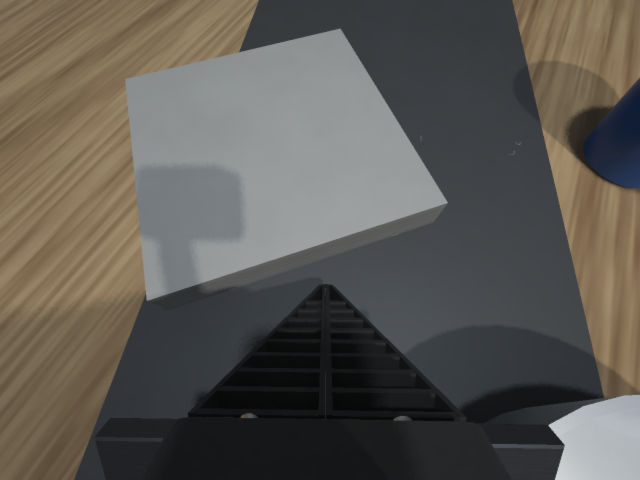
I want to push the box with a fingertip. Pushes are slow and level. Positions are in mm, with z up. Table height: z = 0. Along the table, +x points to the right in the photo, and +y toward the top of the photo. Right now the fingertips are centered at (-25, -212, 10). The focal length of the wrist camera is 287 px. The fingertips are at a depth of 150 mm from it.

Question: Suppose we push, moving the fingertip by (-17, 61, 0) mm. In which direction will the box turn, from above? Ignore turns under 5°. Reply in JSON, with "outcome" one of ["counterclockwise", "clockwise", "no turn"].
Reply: {"outcome": "no turn"}

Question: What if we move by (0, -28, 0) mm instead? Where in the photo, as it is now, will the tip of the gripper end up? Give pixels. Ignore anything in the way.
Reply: (326, 352)

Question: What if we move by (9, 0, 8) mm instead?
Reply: (345, 291)

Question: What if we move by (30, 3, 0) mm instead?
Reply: (383, 290)

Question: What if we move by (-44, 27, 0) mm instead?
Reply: (247, 247)
